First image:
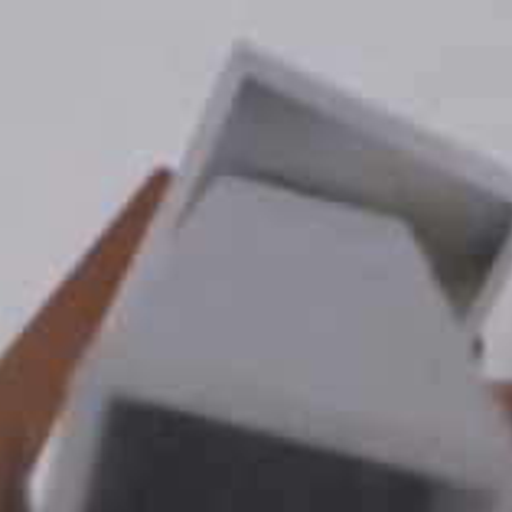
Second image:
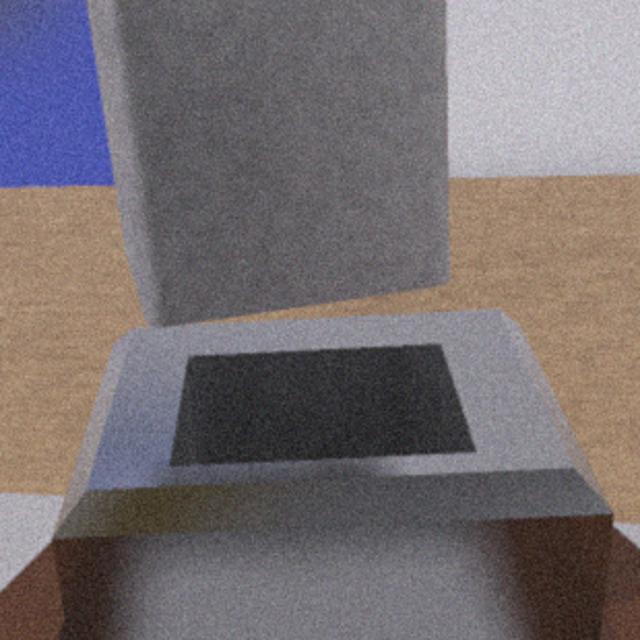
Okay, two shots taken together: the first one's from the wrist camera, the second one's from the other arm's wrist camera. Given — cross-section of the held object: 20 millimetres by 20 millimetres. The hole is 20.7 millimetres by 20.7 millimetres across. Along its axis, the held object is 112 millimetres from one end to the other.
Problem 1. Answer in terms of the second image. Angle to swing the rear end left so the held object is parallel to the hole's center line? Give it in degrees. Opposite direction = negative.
-2.2

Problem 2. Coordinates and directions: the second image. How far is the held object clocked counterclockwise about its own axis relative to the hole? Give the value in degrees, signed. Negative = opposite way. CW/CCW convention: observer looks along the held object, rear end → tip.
10.6
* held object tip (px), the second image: [275, 264]
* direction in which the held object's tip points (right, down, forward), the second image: [0.09, 0.84, 0.53]
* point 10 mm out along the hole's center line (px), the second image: [313, 266]
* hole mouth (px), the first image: [307, 298]
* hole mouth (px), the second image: [317, 399]
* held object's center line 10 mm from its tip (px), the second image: [262, 114]

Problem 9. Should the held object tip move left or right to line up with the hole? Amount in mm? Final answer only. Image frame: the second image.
right, 2.6 mm

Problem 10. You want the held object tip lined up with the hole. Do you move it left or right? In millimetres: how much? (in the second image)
right, 2.6 mm
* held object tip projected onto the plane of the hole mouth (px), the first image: [286, 282]
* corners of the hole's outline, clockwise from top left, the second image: [187, 355], [440, 343], [477, 452], [169, 466]
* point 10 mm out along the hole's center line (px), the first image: [309, 313]
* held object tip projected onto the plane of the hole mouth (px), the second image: [282, 397]
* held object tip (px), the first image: [288, 296]

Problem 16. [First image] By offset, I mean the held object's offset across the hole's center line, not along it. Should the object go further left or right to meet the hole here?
right

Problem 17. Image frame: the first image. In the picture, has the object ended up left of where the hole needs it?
Yes

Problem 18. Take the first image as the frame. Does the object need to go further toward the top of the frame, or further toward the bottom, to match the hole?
Further toward the bottom

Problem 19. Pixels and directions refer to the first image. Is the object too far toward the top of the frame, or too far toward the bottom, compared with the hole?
Too far toward the top
